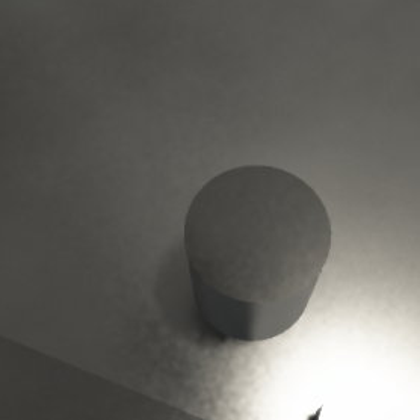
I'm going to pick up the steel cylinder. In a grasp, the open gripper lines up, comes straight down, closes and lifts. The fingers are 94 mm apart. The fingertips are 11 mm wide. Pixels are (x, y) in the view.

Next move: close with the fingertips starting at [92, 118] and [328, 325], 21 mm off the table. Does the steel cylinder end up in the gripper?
Yes.
